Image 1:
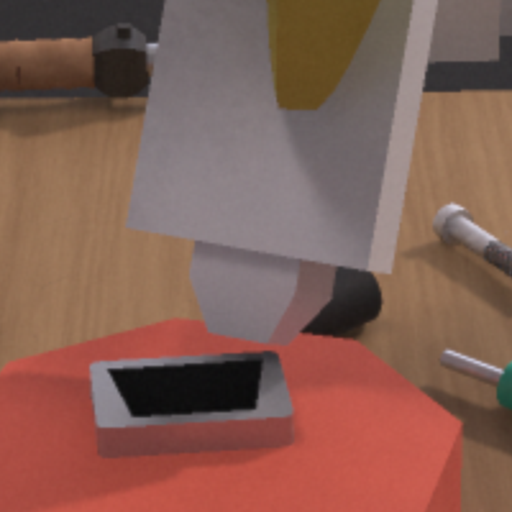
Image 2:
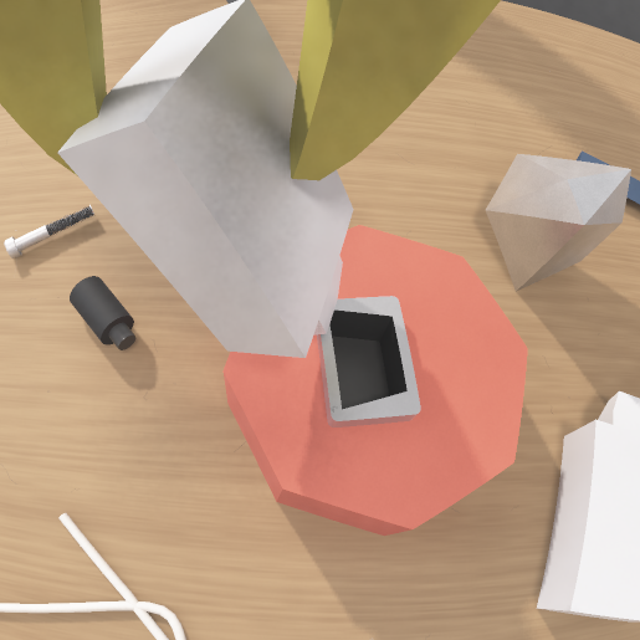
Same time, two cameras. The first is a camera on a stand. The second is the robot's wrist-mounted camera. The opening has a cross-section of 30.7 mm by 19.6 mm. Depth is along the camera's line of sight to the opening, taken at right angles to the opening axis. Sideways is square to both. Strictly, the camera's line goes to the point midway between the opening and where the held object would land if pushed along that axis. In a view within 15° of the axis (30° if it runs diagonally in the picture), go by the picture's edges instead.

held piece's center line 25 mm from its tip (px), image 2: (283, 256)
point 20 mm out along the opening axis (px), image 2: (384, 322)
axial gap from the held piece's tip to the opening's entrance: 2.8 mm
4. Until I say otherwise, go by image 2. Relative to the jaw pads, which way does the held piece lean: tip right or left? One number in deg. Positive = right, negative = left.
32
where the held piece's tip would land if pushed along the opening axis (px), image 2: (315, 320)
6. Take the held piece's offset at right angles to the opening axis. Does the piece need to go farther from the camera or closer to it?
Closer to the camera, by 4.5 mm.
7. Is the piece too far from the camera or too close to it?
Too far from the camera, by 4.5 mm.
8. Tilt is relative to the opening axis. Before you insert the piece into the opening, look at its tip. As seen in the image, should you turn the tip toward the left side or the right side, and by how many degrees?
The left side, 27 degrees
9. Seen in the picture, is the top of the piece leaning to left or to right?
left
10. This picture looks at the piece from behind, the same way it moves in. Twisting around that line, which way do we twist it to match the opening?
Counterclockwise.
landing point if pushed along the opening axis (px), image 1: (244, 350)
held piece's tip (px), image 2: (316, 315)
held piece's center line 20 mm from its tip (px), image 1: (261, 237)
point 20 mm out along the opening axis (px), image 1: (186, 295)
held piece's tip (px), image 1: (243, 338)
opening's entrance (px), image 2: (368, 354)
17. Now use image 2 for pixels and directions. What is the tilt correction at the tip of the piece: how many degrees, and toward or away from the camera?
2° away from the camera
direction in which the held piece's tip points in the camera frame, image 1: [-0.17, 0.98, -0.03]
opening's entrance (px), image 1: (189, 388)
